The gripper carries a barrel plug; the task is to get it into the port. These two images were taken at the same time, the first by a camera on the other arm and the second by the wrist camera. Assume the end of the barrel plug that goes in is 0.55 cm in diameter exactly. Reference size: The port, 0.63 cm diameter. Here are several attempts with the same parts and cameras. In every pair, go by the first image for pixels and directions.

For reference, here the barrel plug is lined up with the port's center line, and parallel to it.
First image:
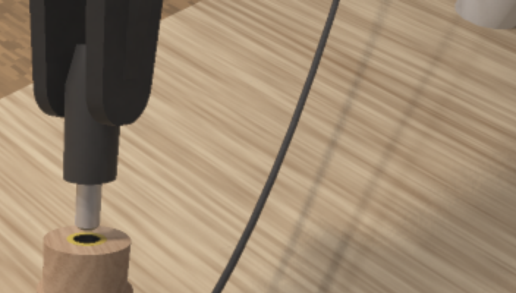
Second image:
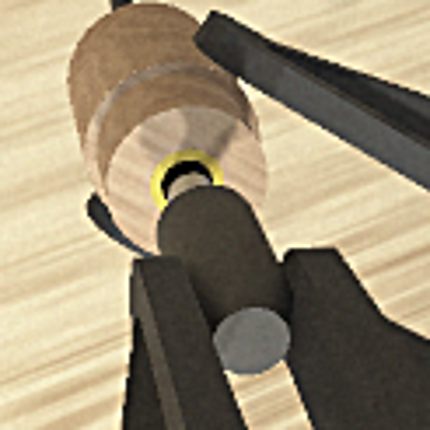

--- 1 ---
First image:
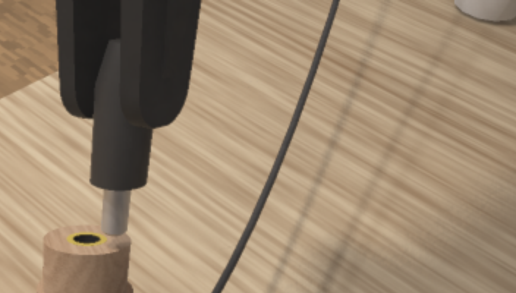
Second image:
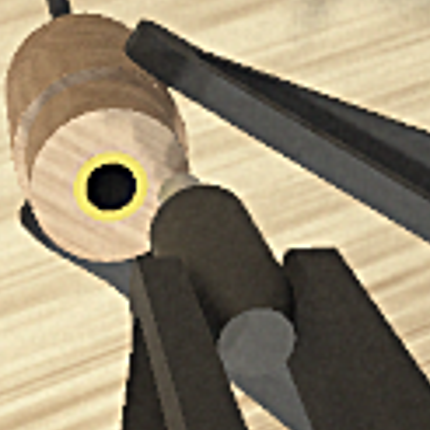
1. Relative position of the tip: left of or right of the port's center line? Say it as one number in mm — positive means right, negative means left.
+5.7

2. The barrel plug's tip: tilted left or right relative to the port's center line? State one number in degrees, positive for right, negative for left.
-1

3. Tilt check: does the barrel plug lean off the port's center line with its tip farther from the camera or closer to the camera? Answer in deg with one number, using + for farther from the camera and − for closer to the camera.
+4

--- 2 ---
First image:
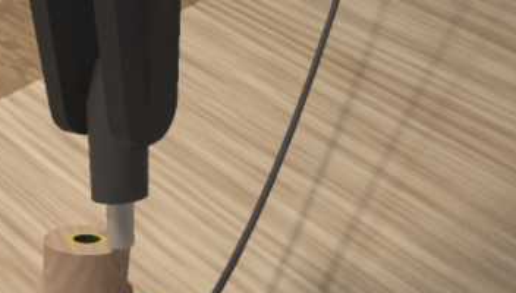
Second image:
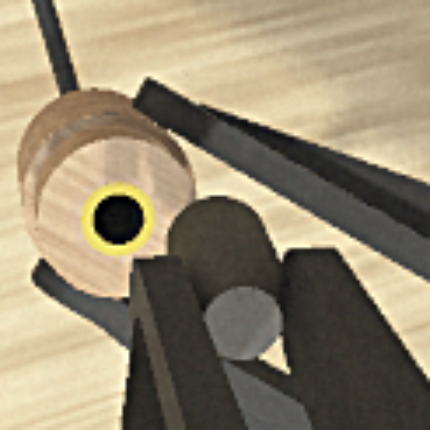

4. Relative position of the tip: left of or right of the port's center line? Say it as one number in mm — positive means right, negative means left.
+7.5

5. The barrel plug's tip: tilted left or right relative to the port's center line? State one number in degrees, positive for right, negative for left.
+6

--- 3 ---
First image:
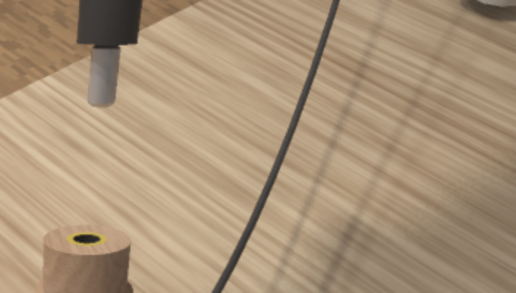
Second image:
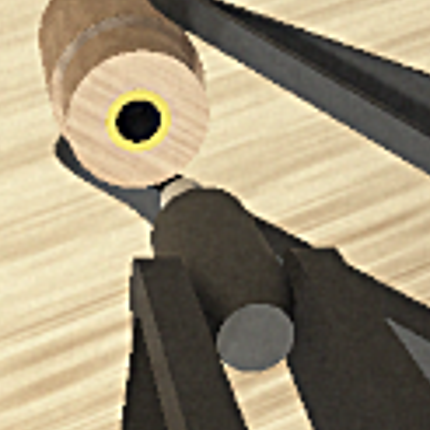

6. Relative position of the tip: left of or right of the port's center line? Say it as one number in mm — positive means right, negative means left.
+1.5

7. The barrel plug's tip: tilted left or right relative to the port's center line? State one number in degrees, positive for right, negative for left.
-3

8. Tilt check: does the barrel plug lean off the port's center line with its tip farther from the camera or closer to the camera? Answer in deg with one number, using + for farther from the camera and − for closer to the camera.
+1
